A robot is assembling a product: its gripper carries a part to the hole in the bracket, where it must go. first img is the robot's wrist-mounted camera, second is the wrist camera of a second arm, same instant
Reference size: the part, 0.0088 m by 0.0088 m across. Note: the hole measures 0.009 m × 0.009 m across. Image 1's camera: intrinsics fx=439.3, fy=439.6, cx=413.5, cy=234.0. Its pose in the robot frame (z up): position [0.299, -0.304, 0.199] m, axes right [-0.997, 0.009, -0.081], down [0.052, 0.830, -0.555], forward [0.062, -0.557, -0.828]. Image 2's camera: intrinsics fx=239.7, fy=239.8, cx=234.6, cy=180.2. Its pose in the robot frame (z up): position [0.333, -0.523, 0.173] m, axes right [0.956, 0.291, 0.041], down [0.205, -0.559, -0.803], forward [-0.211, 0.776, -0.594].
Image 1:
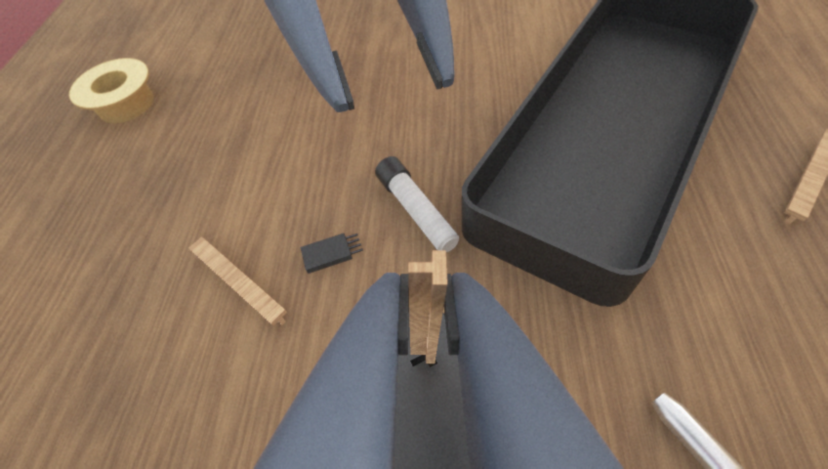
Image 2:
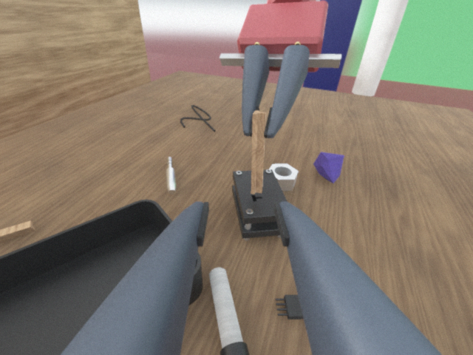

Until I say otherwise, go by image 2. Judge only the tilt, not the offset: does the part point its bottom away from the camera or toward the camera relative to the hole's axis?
toward
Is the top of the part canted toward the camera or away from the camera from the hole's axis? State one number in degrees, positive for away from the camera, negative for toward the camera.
4
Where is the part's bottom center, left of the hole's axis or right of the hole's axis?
left
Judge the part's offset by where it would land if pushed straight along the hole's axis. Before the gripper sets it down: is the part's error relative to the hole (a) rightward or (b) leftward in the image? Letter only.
b
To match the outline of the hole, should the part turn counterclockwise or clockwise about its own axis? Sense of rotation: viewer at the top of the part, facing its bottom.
counterclockwise
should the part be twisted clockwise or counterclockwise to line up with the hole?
counterclockwise
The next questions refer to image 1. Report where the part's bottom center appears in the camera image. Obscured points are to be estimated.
(422, 351)
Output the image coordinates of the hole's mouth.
(421, 358)
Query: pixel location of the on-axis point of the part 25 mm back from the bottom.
(423, 329)
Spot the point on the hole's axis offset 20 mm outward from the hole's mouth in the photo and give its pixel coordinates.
(418, 339)
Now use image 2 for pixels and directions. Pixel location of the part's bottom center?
(257, 191)
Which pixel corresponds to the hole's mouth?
(257, 197)
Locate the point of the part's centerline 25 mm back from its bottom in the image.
(257, 166)
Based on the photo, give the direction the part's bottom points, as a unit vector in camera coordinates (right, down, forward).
[0.02, 0.85, 0.53]
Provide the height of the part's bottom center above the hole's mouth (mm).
7.0
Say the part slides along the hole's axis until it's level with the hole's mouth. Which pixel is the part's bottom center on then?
(256, 197)
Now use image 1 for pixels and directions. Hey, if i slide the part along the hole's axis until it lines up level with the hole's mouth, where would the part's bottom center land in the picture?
(423, 357)
